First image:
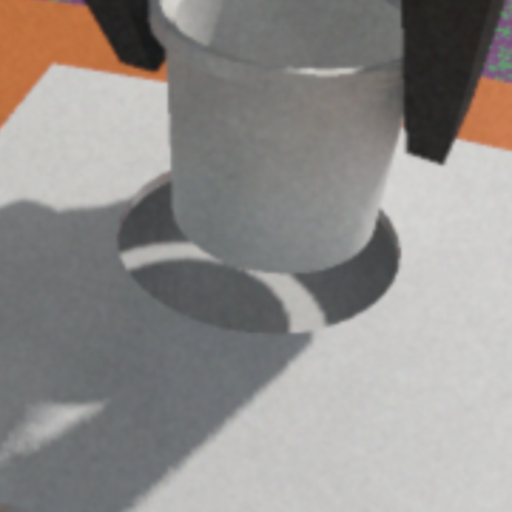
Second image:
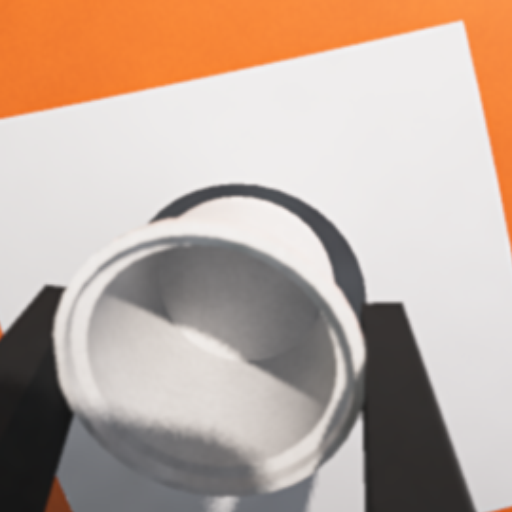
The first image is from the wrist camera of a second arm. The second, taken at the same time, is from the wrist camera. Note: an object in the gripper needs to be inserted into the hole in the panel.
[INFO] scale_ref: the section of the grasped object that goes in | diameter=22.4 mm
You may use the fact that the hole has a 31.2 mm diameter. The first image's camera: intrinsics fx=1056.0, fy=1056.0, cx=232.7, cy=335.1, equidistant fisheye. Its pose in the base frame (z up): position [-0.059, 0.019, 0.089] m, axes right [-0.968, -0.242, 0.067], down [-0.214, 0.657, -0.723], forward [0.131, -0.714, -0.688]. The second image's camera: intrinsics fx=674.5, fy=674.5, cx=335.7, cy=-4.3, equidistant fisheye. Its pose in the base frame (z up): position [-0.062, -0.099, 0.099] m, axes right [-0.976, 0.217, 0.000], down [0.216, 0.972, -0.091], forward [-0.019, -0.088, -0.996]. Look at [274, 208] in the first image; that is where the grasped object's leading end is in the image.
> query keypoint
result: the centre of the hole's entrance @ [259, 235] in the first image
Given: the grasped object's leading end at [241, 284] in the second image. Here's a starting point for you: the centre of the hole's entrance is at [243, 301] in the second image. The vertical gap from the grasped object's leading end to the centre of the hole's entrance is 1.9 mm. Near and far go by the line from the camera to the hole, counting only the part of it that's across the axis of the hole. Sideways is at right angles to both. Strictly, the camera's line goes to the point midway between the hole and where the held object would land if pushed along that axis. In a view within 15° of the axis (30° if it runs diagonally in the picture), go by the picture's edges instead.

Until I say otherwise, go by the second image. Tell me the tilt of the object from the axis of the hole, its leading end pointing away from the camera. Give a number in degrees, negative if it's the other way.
0

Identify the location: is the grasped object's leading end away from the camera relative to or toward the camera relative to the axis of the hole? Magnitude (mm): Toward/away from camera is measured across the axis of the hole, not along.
Toward, 2.8 mm

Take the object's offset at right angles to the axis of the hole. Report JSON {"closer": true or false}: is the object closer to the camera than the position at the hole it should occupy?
{"closer": true}

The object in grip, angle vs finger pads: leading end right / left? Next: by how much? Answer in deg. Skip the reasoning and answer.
0 degrees
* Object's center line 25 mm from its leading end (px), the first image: [297, 3]
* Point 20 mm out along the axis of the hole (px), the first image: [276, 76]
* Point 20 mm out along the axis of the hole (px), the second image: [216, 368]
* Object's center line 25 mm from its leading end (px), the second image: [204, 373]
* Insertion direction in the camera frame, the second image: [0.00, 0.09, 1.00]
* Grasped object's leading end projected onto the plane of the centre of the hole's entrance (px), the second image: [243, 279]
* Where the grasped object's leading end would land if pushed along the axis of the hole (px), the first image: [272, 221]

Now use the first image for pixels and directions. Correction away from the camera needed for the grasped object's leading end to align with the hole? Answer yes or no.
No

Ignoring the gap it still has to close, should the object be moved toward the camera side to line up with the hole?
Yes
